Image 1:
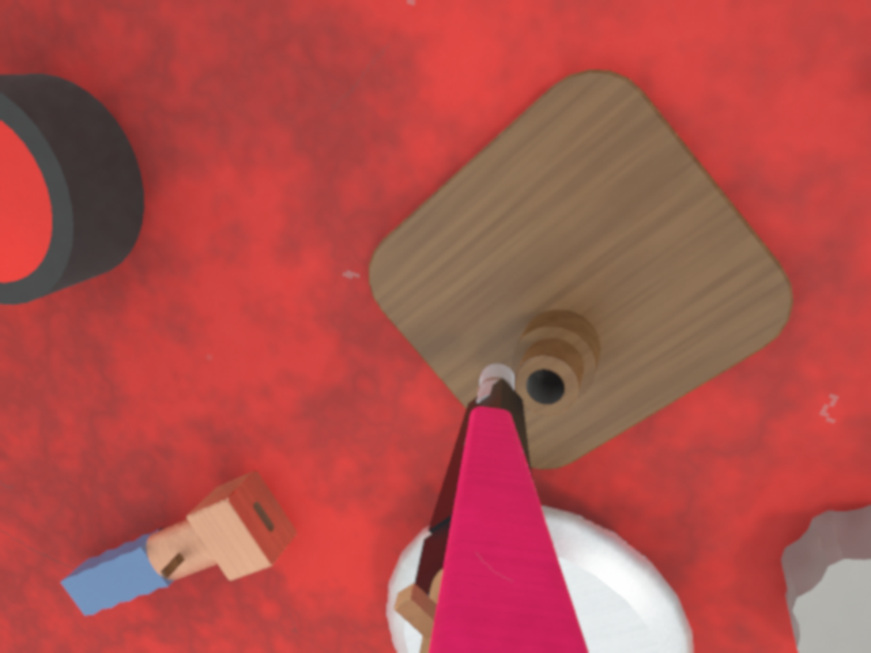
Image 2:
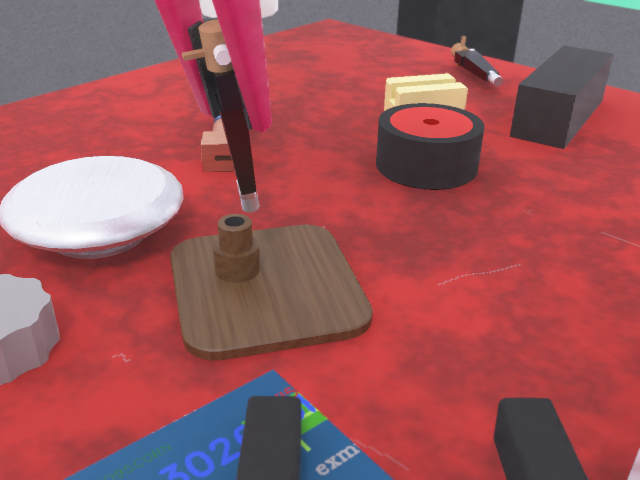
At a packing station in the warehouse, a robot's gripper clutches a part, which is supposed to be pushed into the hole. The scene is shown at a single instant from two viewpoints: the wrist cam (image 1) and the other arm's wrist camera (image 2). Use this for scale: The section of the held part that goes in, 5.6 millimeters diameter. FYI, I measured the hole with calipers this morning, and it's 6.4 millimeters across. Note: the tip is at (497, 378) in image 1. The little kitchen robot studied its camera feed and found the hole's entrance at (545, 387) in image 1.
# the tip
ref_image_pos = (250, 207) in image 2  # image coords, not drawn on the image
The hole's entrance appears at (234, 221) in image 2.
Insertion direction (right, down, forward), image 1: [0.29, -0.34, 0.90]
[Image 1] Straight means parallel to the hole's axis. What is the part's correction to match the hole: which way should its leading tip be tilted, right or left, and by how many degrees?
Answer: Right, 10 degrees
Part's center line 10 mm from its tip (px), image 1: (494, 408)
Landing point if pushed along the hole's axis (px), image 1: (499, 374)
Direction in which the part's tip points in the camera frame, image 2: [0.09, 0.77, 0.63]
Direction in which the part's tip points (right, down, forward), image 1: [0.13, -0.38, 0.92]
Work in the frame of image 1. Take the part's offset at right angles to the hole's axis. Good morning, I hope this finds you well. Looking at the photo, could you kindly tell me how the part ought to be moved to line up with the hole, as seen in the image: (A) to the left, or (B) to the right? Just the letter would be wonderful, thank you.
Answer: B
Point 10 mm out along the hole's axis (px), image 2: (233, 193)
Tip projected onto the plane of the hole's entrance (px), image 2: (251, 212)
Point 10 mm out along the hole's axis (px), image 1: (535, 414)
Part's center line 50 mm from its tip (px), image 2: (222, 61)
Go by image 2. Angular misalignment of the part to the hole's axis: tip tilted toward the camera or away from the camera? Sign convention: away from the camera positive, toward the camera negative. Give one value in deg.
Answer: 7
